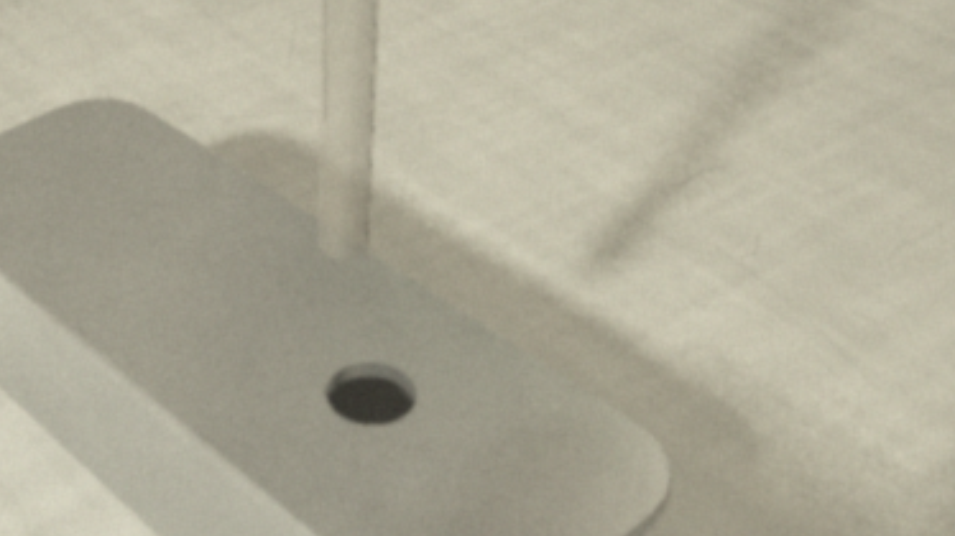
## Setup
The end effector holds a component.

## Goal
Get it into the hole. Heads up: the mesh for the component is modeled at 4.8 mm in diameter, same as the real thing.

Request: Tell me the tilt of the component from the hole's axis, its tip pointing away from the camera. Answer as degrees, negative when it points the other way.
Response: 0

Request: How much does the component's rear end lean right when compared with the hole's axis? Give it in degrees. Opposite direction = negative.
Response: -1

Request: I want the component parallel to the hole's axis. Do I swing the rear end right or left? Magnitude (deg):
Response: right, 1°

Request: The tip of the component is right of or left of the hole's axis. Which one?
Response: left

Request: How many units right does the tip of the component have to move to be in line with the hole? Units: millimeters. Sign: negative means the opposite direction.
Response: 3.6

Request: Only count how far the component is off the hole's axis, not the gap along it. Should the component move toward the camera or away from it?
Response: away

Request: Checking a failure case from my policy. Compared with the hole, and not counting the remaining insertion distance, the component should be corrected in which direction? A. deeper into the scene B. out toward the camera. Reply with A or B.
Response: A
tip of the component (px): [345, 244]
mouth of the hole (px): [371, 393]
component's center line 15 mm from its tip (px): [347, 109]
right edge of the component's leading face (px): [369, 244]
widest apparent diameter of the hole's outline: 91 px
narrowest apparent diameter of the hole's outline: 63 px
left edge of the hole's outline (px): [325, 390]
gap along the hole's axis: 21.4 mm
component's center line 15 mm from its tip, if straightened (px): [351, 108]
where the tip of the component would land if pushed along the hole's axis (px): [338, 399]
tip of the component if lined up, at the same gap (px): [382, 237]
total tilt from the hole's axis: 1°
